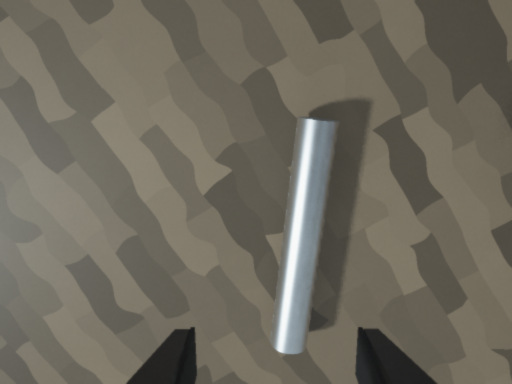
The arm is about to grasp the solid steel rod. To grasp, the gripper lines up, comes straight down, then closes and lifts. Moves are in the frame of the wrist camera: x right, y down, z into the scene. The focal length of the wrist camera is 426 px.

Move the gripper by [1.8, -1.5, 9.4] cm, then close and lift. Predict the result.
The fingers miss it, and close on air.

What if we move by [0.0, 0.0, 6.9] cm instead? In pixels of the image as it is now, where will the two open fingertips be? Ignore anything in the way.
[219, 290] and [317, 290]

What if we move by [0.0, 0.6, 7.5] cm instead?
[220, 300] and [315, 300]

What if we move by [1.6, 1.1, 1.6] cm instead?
[255, 367] and [396, 367]

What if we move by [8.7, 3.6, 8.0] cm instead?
[413, 364] and [507, 364]

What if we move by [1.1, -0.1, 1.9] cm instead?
[241, 323] and [379, 323]

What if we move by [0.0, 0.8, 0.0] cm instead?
[196, 382] and [356, 382]

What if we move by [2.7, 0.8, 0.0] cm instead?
[297, 382] and [457, 382]

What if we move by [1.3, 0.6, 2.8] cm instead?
[247, 335] and [375, 335]
